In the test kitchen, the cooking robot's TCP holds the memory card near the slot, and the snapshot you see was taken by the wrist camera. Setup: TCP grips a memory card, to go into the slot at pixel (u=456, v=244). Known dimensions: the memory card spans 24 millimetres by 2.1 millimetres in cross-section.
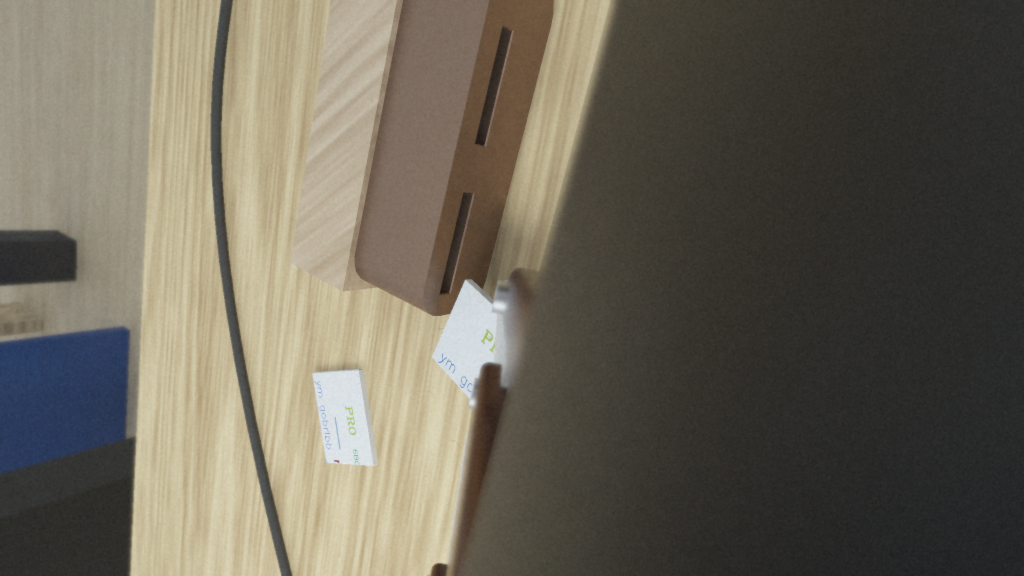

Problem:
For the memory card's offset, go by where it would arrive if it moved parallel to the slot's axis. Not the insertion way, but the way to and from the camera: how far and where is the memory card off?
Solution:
7 mm too far from the camera
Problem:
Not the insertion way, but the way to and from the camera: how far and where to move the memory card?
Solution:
7 mm closer to the camera
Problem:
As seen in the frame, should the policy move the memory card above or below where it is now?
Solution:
Above
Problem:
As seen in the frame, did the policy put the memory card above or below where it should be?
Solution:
Below
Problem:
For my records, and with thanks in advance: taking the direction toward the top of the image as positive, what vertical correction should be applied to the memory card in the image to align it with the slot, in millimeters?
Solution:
+17 mm
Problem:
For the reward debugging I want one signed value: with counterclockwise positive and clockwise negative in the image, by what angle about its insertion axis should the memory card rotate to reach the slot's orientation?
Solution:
-2°
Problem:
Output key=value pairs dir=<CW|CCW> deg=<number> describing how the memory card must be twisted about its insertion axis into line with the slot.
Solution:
dir=CW deg=2
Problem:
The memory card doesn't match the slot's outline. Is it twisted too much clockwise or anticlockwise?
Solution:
anticlockwise
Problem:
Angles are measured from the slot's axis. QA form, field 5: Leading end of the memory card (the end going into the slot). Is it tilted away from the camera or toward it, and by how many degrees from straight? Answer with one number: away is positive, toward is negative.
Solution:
4°
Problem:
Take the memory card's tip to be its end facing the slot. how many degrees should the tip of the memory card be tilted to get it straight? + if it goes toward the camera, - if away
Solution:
+4°
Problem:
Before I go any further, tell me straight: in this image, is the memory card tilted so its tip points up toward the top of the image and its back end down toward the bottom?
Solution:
Yes
